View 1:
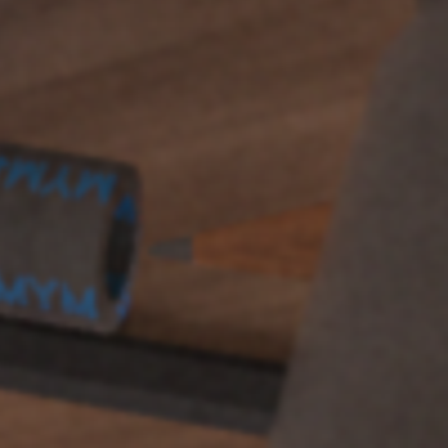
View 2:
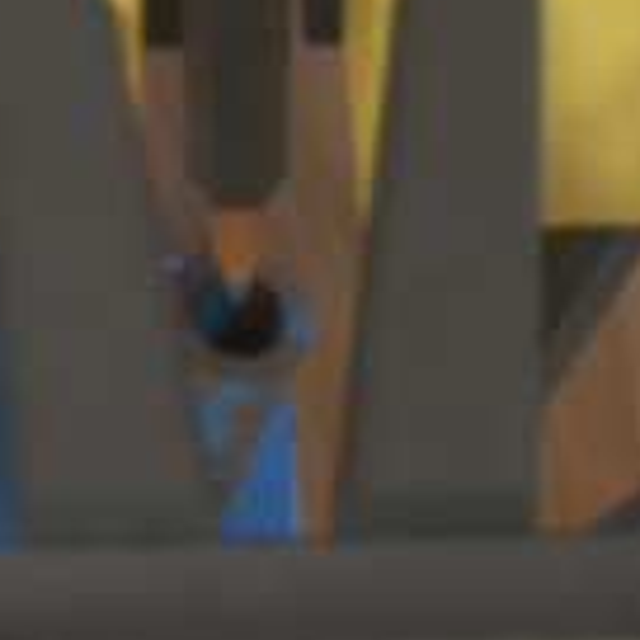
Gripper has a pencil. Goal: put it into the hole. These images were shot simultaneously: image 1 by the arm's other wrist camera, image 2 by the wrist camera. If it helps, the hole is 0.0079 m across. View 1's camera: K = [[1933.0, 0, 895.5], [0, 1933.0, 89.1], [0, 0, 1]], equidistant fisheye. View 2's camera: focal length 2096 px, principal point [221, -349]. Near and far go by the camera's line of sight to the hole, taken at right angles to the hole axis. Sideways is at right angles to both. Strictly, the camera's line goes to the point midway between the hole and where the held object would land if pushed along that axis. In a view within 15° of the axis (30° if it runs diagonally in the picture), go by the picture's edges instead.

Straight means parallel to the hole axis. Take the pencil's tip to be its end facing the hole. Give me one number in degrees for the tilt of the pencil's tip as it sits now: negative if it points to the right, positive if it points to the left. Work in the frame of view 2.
-14°
